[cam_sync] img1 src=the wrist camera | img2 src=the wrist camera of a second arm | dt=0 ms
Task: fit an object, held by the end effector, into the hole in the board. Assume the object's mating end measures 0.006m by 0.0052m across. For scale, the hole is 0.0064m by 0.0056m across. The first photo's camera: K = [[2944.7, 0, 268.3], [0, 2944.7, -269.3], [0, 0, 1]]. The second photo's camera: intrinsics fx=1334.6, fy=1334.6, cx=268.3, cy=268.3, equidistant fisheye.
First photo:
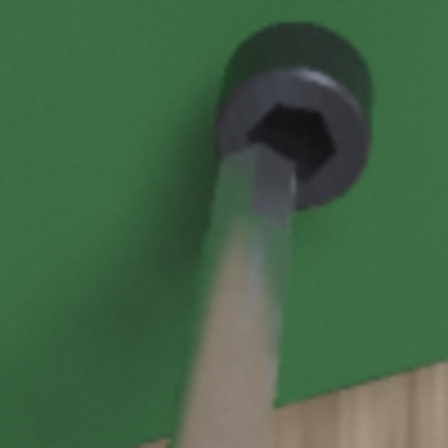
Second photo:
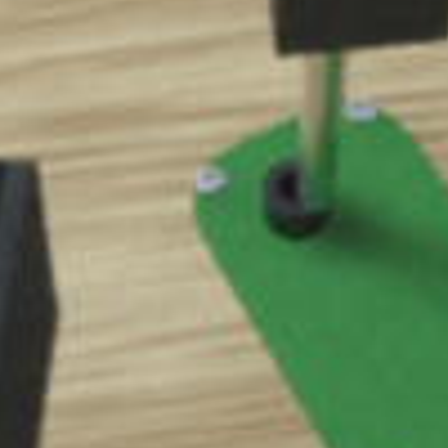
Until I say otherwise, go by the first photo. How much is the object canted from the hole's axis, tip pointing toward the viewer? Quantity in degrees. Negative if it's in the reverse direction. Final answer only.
1
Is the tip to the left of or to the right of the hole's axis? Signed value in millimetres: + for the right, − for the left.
-2
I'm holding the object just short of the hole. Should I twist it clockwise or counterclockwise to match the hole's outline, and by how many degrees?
Counterclockwise, 22 degrees.
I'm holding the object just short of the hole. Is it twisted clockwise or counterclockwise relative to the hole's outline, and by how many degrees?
Clockwise, 22 degrees.
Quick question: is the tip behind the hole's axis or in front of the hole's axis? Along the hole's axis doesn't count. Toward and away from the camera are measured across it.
behind
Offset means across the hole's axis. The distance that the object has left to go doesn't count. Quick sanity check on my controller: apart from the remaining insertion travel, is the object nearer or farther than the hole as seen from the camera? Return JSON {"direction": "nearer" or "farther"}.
{"direction": "farther"}
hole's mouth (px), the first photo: [291, 143]
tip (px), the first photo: [258, 178]
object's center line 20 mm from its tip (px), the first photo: [234, 332]
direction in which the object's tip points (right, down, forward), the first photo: [0.07, -0.34, 0.94]
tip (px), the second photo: [315, 196]
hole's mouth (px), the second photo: [296, 186]
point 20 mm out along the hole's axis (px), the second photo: [296, 118]
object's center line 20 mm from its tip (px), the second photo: [320, 128]
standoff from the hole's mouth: 0 mm
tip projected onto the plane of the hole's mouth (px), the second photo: [315, 196]
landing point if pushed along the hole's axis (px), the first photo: [258, 177]
